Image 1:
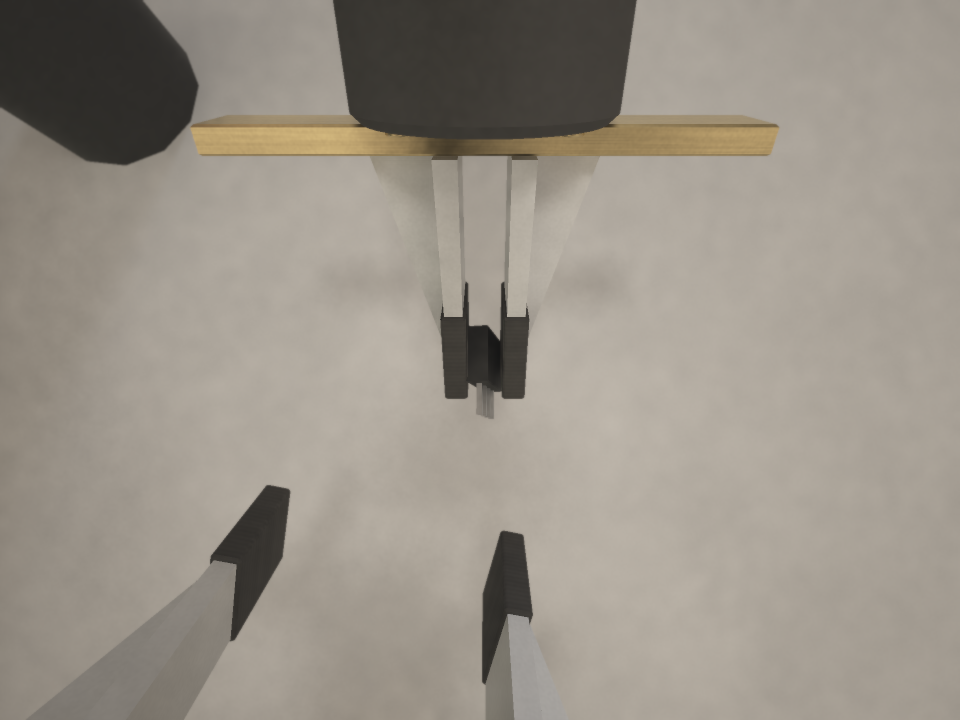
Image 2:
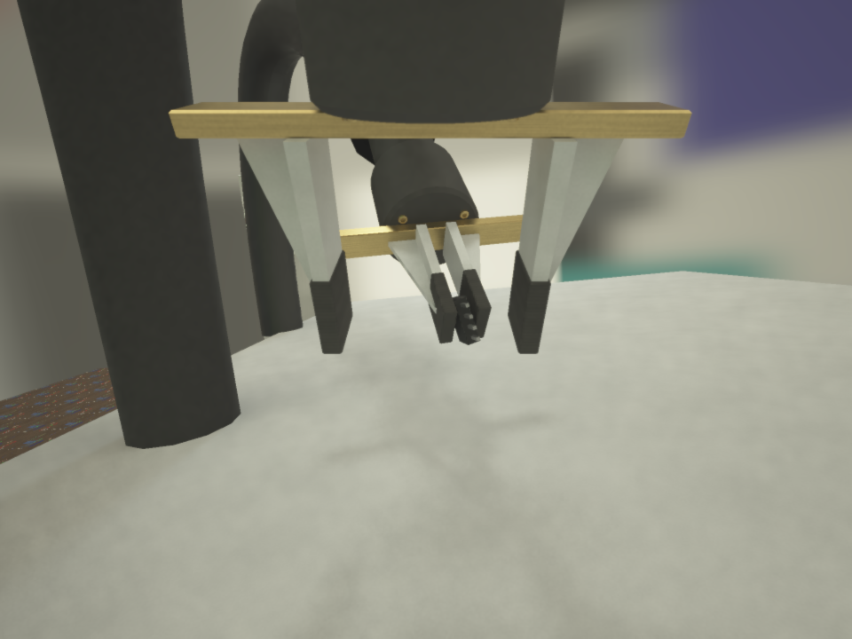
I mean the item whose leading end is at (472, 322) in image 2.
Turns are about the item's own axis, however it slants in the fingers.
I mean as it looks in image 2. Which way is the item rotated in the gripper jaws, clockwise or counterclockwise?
counterclockwise
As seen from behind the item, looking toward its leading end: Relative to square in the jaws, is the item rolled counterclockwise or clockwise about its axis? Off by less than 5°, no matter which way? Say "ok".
clockwise
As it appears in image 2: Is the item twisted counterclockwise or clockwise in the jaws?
counterclockwise
